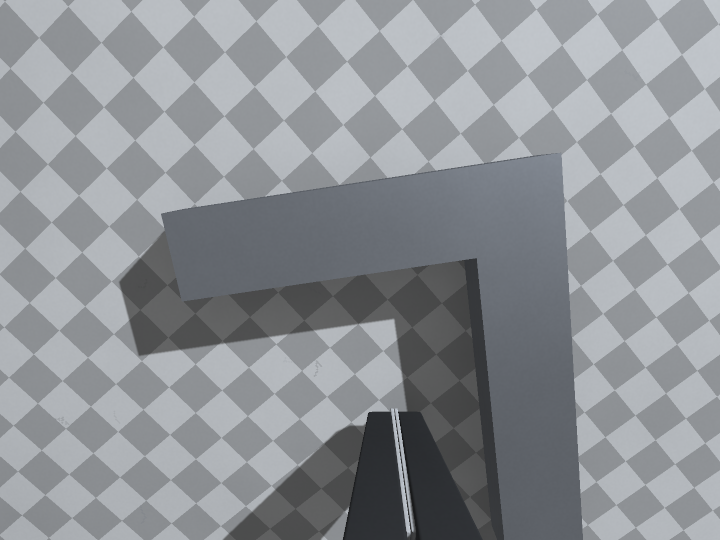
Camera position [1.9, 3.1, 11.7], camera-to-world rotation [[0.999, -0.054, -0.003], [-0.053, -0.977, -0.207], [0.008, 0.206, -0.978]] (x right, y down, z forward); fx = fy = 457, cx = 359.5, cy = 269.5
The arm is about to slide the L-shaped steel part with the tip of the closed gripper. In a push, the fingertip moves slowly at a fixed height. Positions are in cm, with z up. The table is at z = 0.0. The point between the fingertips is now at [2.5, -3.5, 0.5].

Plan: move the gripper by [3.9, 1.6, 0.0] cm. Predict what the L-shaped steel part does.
It slides, and turns counterclockwise by about 20° (seen from above).

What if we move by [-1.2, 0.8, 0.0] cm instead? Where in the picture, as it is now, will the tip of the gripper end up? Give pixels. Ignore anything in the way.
[348, 400]

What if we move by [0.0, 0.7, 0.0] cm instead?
[392, 401]

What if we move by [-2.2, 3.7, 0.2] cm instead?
[302, 299]
